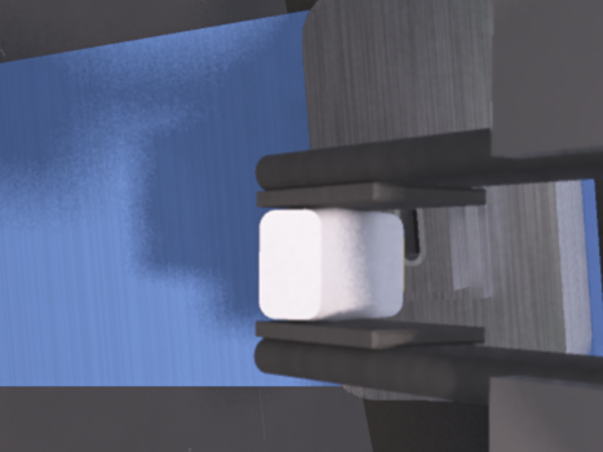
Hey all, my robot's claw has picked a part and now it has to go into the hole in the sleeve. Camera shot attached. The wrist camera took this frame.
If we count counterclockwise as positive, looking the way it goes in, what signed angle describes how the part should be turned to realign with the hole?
3°

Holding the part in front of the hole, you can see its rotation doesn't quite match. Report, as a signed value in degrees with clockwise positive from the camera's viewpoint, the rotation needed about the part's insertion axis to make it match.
-3 degrees

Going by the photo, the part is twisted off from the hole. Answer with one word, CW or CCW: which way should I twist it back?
CCW

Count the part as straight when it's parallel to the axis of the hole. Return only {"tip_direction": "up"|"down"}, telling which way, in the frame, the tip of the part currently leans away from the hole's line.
{"tip_direction": "down"}

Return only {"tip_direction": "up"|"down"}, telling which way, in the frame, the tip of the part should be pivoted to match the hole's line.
{"tip_direction": "up"}

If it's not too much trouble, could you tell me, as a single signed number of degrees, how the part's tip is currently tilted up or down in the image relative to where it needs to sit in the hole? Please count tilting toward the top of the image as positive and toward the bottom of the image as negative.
-4°

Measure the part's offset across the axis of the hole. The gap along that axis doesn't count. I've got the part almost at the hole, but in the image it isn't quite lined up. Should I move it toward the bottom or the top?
top

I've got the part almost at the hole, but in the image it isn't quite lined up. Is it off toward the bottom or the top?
bottom

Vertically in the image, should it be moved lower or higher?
Higher

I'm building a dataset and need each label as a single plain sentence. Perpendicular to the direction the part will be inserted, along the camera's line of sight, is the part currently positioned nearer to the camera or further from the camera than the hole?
It is positioned nearer to the camera.

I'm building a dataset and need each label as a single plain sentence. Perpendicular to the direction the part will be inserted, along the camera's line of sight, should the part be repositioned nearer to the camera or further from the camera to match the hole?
It should be repositioned further from the camera.
